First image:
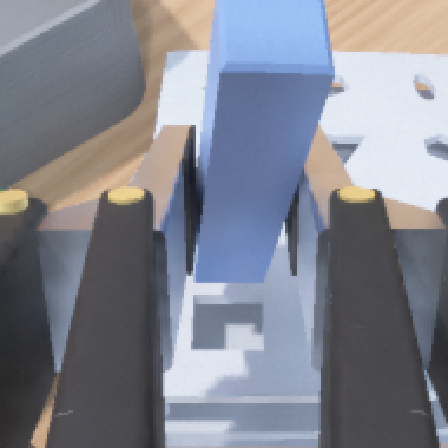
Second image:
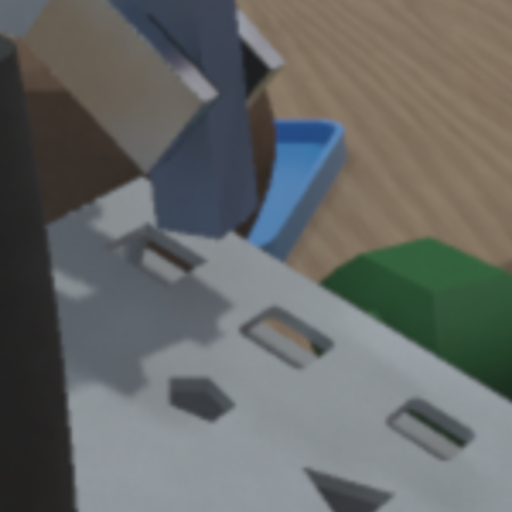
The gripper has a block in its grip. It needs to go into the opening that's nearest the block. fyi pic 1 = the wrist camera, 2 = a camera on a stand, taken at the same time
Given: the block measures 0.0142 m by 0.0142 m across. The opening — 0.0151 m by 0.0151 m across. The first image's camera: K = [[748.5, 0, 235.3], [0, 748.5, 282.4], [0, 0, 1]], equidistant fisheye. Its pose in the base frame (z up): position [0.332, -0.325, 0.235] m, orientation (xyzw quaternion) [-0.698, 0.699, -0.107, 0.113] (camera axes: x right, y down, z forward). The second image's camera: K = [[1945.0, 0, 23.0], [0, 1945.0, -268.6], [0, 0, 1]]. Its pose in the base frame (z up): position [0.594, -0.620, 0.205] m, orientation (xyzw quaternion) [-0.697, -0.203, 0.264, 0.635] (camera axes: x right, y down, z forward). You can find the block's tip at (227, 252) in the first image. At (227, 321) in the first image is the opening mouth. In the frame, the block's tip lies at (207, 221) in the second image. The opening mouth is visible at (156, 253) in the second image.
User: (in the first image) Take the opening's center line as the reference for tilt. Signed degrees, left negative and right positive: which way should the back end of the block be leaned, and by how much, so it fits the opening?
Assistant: -5.4°

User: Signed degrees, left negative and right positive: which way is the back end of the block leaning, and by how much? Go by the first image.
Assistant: +5.4°

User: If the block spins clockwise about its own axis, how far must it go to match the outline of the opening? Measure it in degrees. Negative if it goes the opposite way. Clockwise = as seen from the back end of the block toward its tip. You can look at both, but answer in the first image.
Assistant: +3.7

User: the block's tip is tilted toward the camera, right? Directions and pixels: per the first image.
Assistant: no

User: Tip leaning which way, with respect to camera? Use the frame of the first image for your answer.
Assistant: Away from the camera.

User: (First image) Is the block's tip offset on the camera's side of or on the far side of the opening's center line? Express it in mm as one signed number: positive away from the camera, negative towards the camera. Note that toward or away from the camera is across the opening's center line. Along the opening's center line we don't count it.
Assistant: +8.6

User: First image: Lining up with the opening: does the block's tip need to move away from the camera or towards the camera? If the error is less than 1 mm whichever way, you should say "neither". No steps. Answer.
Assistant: Towards
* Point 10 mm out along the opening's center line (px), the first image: (227, 290)
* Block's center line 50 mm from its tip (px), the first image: (255, 115)
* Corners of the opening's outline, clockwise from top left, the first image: (193, 295), (262, 295), (264, 350), (191, 350)
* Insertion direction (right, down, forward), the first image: [0.01, 0.67, 0.74]
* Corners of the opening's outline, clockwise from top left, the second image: (103, 246), (147, 222), (208, 260), (165, 286)
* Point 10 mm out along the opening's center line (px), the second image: (168, 209)
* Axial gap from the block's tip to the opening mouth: 12.3 mm
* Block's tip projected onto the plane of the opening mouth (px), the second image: (191, 276)
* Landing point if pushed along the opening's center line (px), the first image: (228, 291)

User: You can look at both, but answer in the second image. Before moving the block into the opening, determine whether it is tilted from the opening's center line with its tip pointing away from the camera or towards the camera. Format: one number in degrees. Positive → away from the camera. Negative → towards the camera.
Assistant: -3.6

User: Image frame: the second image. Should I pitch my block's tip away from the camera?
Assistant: Yes.
